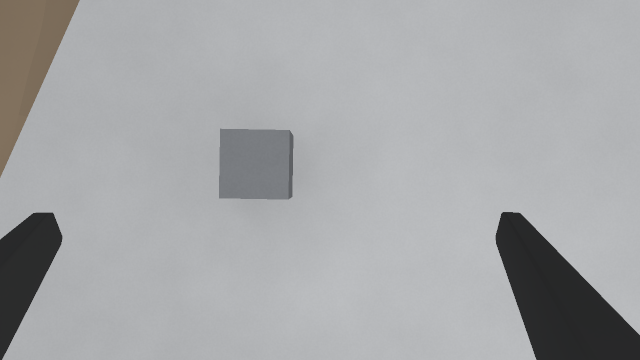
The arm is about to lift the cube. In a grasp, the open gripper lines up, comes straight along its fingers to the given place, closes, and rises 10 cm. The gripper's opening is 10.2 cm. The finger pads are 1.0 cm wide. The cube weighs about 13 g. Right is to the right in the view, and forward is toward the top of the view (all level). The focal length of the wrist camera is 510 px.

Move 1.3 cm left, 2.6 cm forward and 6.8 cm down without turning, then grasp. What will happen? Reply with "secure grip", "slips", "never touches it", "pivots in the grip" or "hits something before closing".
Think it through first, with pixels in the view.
Open fingertips: [117, 136] and [397, 136]
Their height above the table: 1.5 cm
Way in: clear.
The fingers overlap it by 1.5 cm from their tips.
Width at the pads: 2.4 cm
Once gripped, the pads press on it head-on.
Weight: about 13 g
Center of mass: [258, 165]
The pads can hold that.
Answer: secure grip
